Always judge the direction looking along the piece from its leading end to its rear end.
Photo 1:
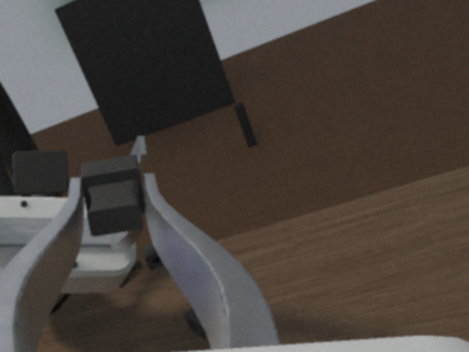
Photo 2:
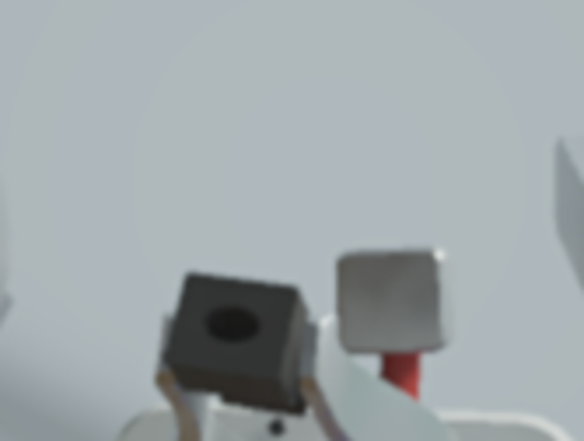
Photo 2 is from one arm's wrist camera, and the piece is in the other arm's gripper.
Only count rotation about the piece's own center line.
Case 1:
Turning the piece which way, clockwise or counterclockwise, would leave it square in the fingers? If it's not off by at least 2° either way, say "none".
counterclockwise
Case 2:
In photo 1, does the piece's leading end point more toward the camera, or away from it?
away
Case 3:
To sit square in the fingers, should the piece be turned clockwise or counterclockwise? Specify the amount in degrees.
6° counterclockwise
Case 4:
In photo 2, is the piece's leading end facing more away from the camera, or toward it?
toward
